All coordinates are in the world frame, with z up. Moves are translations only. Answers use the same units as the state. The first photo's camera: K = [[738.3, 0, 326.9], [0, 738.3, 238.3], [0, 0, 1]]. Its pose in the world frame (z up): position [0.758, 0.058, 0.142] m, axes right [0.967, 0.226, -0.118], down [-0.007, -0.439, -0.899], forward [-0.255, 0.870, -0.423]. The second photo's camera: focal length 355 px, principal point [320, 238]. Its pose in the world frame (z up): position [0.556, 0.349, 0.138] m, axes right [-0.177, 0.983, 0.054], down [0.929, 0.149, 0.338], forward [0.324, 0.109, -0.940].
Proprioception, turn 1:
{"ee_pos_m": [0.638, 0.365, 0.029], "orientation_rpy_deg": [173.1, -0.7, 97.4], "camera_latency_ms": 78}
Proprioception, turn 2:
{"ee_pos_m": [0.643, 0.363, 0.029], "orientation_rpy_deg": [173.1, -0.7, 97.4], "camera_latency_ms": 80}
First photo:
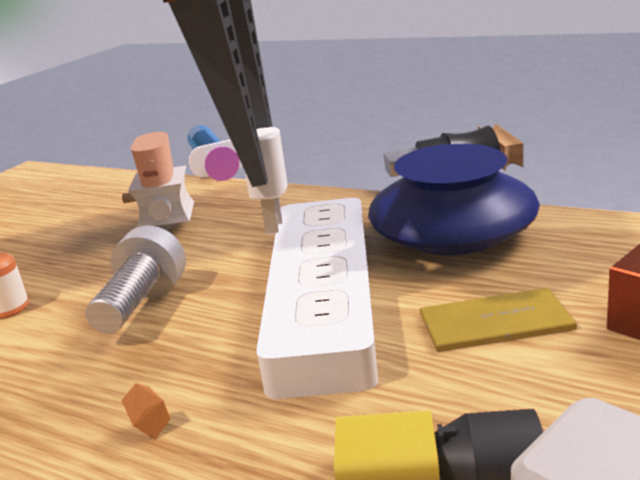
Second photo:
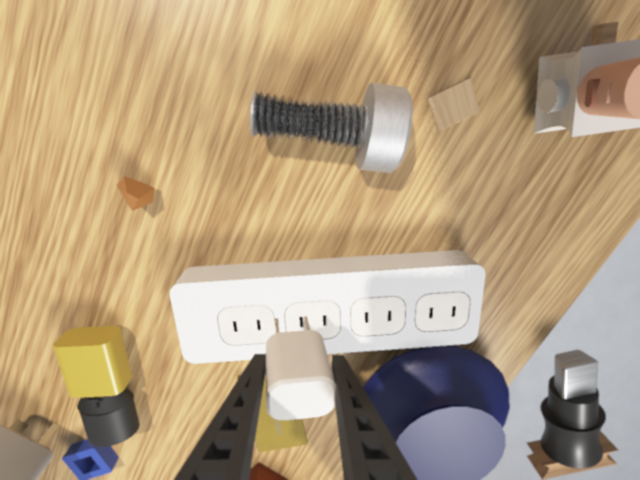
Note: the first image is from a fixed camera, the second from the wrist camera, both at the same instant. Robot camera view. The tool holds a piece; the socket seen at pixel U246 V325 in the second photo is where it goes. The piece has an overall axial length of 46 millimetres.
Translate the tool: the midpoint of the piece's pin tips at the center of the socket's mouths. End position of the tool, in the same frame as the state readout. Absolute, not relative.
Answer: [0.668, 0.342, -0.001]

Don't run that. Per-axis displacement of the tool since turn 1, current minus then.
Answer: [0.005, -0.002, 0.000]
